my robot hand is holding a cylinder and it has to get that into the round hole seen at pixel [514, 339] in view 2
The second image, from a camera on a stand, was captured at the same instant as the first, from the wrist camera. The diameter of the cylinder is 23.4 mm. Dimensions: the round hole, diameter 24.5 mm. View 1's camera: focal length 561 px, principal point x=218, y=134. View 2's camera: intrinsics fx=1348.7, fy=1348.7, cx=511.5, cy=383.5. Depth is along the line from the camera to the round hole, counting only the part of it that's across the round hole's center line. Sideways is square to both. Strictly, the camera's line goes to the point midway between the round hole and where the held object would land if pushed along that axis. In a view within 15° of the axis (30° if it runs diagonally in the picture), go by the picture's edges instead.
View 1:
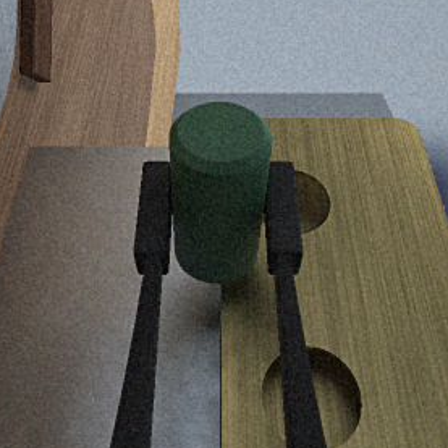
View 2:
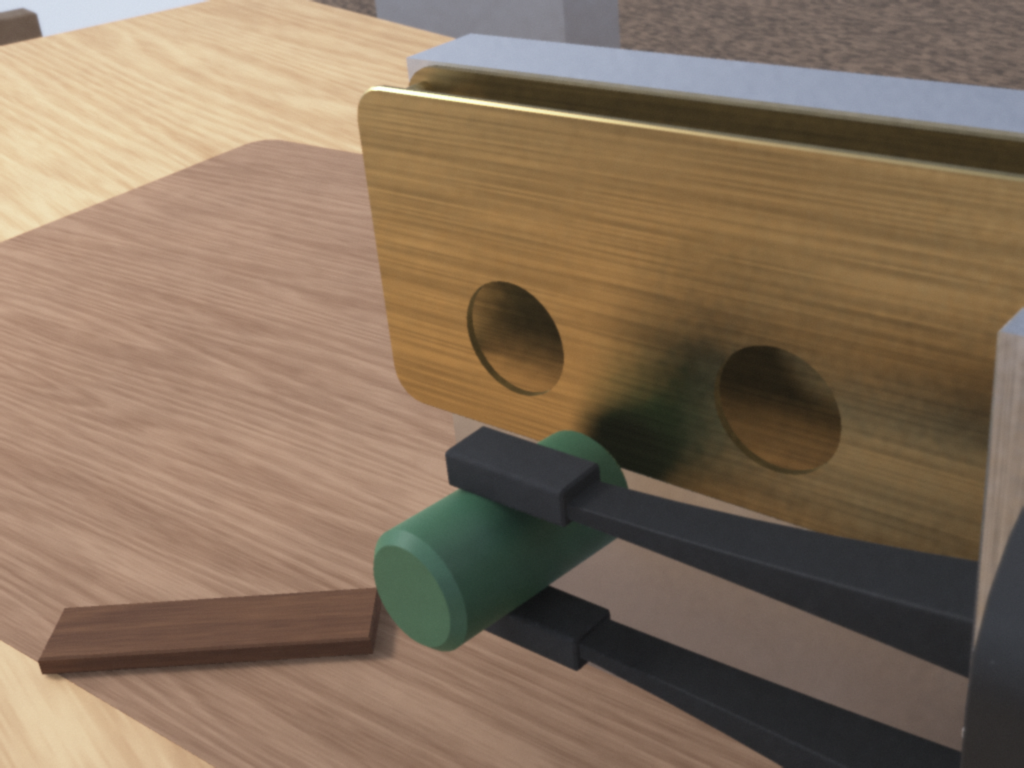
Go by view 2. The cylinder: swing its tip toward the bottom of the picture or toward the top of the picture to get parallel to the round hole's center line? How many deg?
4° up
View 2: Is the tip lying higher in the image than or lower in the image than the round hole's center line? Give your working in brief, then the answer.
Tip at x=590, y=482, round hole at x=514, y=339
Gap along the axis ≈ 5.3 mm
Pushed straight in, it lands at x=607, y=469
Its miss has a component of 159.9 px toward the bottom of the picture
Scale that way ≈ 5.12 px/mm
Offset = 159.9 / 5.12 = 31.2 mm
So: Lower
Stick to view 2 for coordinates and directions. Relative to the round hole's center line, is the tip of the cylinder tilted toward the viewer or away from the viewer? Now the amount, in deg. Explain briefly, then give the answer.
Tip at x=590, y=482
30 mm back along its center line: x=480, y=552
If it were straight, that would be at x=491, y=560
The difference has a component of 4.5 px away from the viewer
At about 3.34 px/mm, that's 4.5 / 3.34 = 1.3 mm
Its rear end leans asin(1.3 / 30) = 2° that way, so its tip points toward the viewer
So: 2° toward
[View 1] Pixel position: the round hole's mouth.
x=291, y=200
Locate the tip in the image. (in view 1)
x=216, y=250
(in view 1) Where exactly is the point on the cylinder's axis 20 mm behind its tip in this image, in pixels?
x=217, y=206
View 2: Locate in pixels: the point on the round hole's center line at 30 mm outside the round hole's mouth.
x=410, y=404
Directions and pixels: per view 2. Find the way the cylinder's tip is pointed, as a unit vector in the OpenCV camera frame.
[0.69, -0.37, 0.62]
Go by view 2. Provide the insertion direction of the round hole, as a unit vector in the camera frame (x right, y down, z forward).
[0.63, -0.41, 0.66]
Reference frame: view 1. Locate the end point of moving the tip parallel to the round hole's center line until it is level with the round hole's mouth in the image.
x=216, y=260
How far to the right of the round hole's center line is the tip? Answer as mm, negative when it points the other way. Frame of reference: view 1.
-20.7
